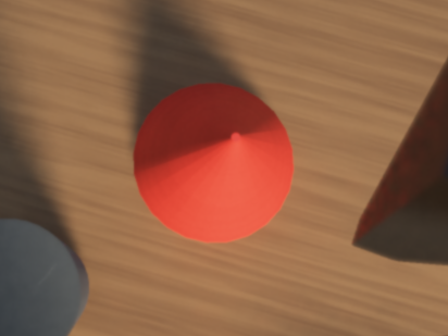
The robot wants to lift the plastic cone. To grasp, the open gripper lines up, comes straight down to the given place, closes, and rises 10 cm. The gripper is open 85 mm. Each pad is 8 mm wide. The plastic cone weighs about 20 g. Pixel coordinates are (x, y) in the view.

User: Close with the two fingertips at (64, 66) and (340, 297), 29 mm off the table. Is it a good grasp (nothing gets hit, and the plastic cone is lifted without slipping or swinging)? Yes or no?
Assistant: No
